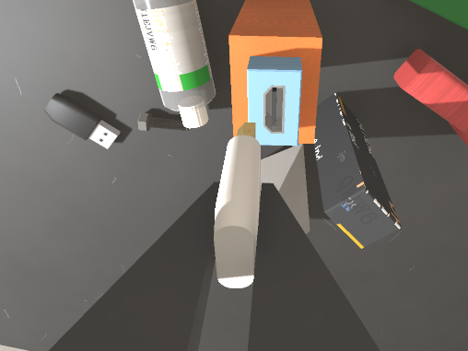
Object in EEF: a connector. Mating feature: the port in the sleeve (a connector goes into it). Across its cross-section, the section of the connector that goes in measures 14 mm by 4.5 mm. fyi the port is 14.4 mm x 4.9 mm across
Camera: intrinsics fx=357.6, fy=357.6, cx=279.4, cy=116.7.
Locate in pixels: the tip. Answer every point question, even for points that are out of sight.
(247, 145)
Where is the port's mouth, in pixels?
(274, 110)
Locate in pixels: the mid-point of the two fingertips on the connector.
(244, 188)
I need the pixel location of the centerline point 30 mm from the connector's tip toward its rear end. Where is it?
(237, 234)
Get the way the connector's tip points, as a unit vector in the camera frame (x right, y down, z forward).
[-0.02, -0.48, 0.88]
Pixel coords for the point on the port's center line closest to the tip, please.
(272, 136)
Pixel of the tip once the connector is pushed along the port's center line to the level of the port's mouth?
(251, 118)
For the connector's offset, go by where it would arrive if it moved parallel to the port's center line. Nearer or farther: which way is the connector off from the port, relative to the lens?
Farther
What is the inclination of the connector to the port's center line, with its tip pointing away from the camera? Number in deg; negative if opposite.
0
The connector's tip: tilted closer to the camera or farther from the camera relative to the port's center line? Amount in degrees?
0°
